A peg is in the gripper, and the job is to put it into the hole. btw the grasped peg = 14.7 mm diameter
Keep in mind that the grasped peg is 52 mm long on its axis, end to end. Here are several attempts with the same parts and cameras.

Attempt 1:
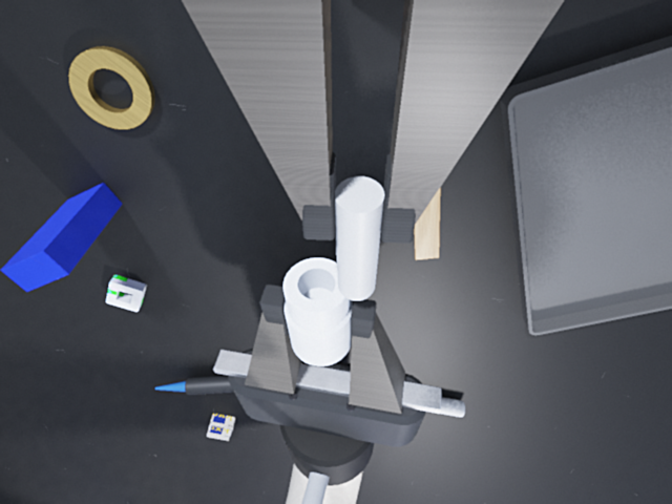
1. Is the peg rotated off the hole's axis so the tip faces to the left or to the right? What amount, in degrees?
0 degrees
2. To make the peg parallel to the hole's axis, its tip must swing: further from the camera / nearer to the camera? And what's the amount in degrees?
Nearer, 3 degrees
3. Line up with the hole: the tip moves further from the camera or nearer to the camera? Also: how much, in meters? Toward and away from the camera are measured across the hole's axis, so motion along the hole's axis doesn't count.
Further, 0.0033 m
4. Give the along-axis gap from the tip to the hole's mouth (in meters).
0.0037 m

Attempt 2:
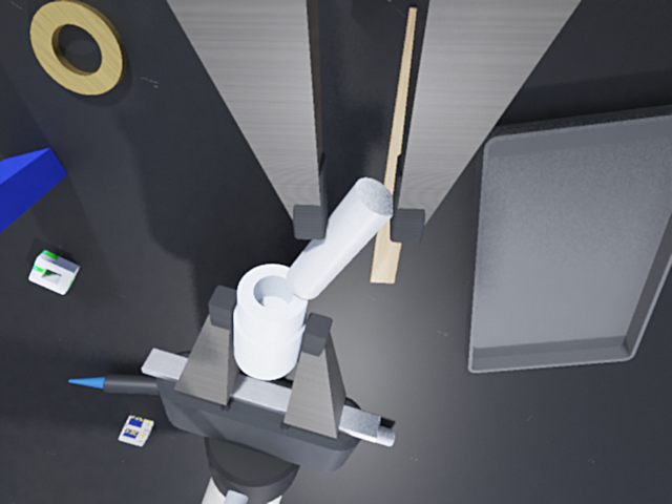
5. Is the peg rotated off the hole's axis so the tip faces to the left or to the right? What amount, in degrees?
Left, 19 degrees
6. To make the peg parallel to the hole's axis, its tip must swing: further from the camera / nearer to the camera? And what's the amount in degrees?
0 degrees
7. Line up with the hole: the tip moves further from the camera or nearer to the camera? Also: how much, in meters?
Nearer, 0.0042 m
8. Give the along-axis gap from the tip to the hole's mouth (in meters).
0.0031 m

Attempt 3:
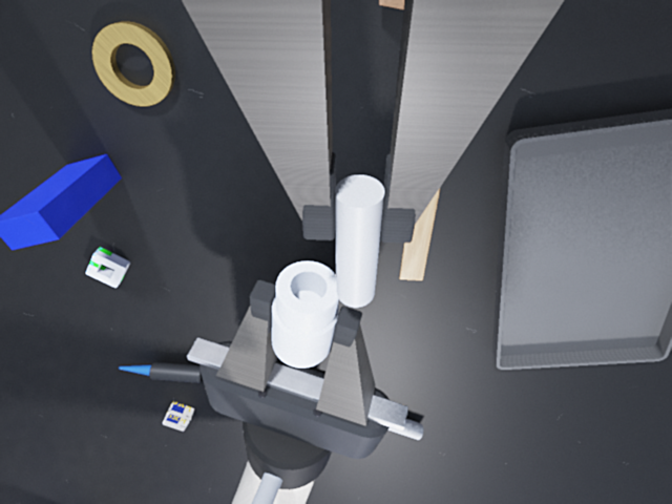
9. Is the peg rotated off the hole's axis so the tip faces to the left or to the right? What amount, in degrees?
Right, 8 degrees
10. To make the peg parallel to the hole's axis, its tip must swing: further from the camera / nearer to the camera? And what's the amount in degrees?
0 degrees
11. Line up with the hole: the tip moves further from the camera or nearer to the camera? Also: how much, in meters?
Further, 0.0053 m
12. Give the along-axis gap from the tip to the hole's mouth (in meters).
0.0105 m

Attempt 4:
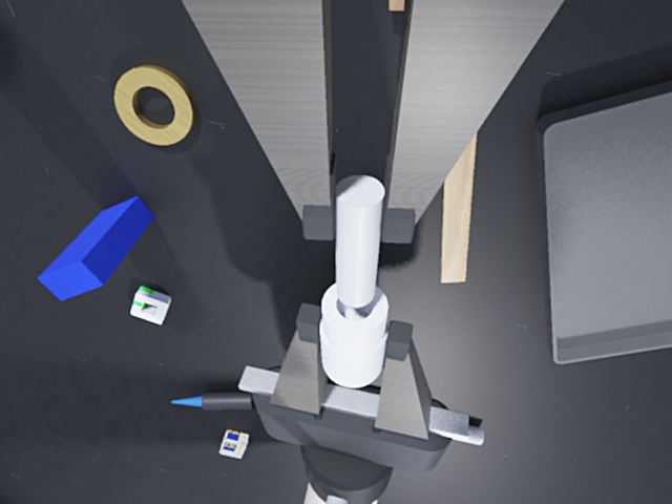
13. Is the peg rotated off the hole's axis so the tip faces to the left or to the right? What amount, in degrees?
0 degrees
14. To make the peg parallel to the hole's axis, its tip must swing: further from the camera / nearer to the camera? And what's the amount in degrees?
0 degrees
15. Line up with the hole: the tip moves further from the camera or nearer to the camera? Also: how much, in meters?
0.0000 m
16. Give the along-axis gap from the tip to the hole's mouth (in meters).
0.0093 m
